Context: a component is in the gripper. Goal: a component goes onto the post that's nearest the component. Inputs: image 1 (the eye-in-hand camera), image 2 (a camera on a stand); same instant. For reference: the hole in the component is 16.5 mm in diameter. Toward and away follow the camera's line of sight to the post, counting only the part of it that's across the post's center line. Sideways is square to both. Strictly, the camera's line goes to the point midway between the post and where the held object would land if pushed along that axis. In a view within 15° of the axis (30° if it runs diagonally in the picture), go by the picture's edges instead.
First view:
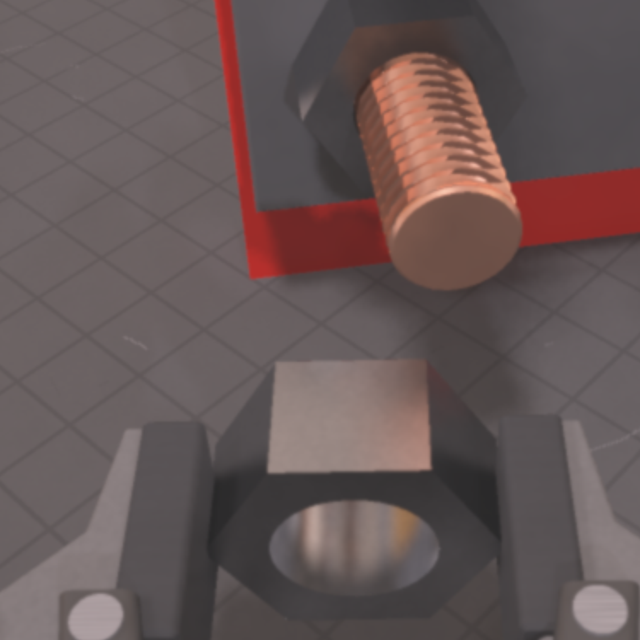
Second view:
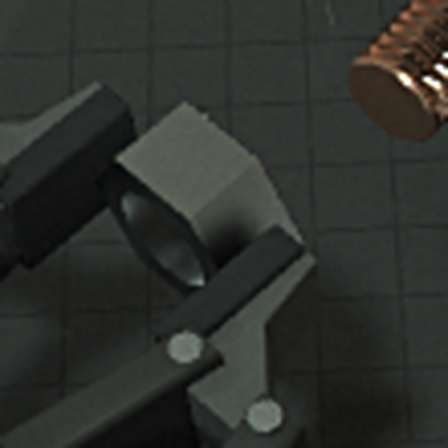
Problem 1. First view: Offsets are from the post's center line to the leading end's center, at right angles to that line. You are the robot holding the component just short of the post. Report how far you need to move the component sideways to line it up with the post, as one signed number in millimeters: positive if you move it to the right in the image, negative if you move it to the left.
+16 mm
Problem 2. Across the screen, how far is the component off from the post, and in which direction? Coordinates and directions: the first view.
16 mm to the left
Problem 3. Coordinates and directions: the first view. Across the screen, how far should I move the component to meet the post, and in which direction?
16 mm to the right
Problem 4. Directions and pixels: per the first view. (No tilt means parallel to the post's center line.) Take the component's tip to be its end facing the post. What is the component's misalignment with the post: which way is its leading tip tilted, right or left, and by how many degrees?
Right, 9 degrees
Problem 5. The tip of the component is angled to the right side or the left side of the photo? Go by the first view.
It is angled to the right side.
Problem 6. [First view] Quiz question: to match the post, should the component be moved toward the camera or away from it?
Toward it
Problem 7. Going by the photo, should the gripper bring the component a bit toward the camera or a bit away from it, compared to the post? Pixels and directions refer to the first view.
A bit toward the camera, 7 mm.
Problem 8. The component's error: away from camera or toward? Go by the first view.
Away from the camera.
